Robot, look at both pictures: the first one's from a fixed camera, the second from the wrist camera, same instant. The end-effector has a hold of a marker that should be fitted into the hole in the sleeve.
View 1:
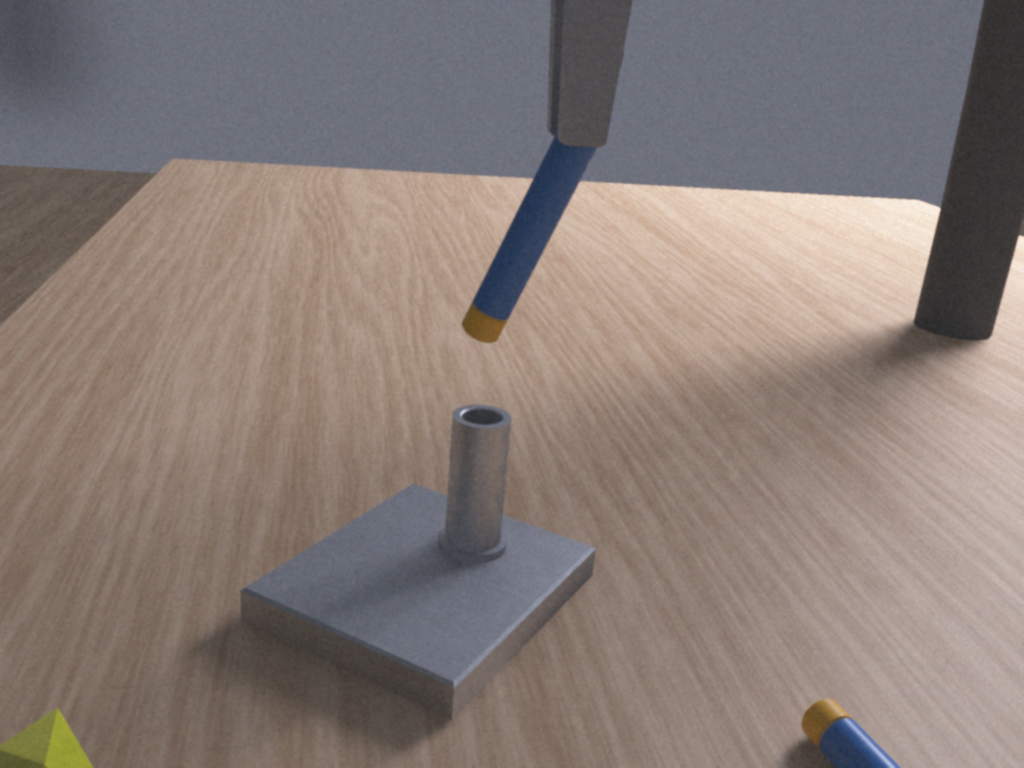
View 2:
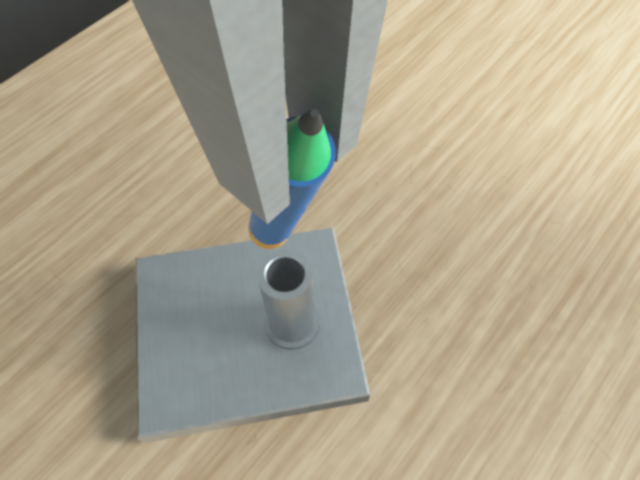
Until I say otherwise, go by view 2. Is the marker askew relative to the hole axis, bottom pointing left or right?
Left
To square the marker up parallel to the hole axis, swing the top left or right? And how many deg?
Left, 6°
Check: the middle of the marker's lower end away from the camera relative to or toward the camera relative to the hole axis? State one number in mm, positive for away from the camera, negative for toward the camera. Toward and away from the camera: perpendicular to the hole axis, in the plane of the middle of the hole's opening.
+2
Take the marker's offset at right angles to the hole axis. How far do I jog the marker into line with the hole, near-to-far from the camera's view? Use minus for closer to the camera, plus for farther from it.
-2 mm
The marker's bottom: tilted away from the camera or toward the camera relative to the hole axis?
Away
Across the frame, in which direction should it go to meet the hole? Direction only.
right
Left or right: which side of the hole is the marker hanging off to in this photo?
left
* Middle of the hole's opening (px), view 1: [482, 416]
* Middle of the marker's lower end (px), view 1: [478, 333]
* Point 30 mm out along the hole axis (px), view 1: [489, 319]
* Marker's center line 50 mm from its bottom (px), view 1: [557, 177]
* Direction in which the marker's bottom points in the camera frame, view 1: [-0.44, 0.80, 0.41]
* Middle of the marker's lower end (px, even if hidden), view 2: [268, 229]
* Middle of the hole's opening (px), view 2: [284, 273]
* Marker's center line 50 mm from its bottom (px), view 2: [287, 183]
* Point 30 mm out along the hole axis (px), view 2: [277, 226]
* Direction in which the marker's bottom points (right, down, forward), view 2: [-0.17, 0.18, 0.97]
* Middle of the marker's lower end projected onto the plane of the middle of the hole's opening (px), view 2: [276, 269]
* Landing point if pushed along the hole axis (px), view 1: [472, 416]
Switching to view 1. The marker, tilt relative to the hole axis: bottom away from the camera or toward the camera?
Away
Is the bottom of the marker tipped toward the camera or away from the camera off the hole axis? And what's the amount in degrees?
Away, 5°
